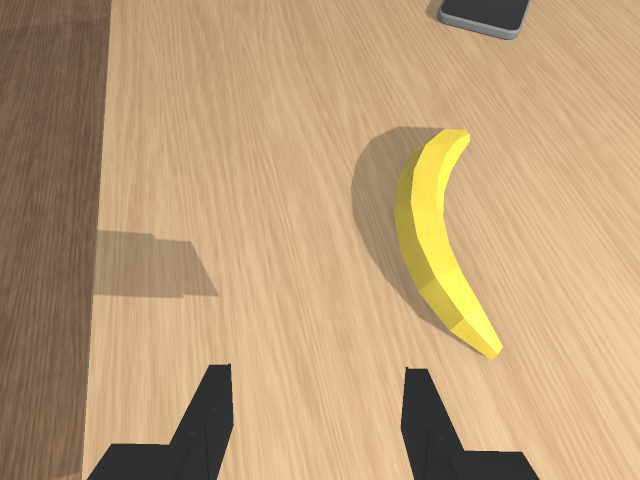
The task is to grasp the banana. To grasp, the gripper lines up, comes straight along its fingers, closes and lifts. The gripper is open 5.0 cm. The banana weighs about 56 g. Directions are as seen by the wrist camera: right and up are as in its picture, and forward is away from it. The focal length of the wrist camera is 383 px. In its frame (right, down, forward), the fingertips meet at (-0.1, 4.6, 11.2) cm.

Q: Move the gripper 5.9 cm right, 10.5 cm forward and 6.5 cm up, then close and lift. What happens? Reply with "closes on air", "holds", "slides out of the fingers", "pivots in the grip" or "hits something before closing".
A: holds
